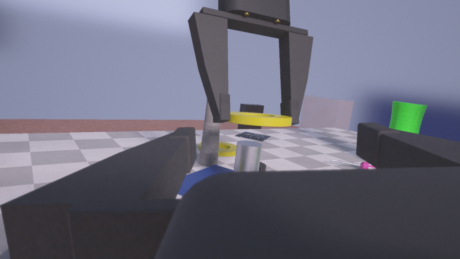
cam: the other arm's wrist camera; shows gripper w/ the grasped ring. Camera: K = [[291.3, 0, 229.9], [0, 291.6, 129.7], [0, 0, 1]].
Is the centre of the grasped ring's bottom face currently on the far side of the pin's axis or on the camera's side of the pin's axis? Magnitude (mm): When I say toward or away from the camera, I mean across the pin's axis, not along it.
Unclear from this view: somewhere between 14.0 mm to the camera's side and 5.0 mm to the far side. I'd look again from closer, or from another side.
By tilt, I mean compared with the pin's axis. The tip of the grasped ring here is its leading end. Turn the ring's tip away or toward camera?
away
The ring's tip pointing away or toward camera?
toward
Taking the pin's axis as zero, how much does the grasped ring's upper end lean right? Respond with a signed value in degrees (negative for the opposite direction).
-2.8
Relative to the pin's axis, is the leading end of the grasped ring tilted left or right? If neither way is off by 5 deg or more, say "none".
none
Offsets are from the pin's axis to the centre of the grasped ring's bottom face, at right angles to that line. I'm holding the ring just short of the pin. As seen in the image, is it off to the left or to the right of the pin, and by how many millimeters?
To the right, 4.1 mm
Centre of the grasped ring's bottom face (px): [256, 122]
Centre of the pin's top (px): [249, 143]
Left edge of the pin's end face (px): [237, 141]
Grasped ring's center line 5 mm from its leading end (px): [256, 117]
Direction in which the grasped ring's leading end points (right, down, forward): [-0.07, 0.99, 0.12]
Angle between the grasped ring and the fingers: 13.6 deg
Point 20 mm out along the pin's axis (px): [252, 123]
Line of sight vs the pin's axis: 77.4 deg
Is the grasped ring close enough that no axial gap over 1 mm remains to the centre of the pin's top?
No
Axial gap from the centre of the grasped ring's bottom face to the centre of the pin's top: 21.0 mm
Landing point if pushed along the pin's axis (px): [253, 143]
